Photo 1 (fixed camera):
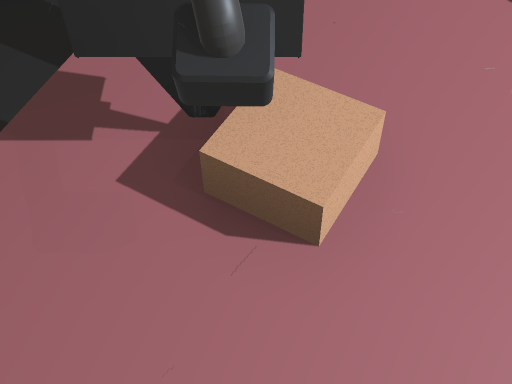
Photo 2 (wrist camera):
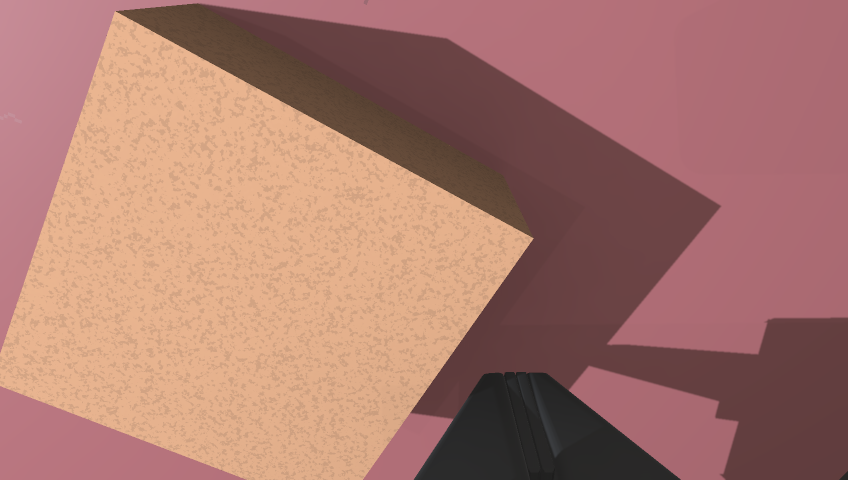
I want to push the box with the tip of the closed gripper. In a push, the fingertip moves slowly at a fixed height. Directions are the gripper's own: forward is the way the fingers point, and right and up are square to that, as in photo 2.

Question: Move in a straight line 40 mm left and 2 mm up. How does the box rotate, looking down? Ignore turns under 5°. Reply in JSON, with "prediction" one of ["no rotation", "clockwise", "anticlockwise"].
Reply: {"prediction": "clockwise"}

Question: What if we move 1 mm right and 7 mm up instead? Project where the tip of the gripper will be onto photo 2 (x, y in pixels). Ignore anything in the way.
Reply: (522, 350)
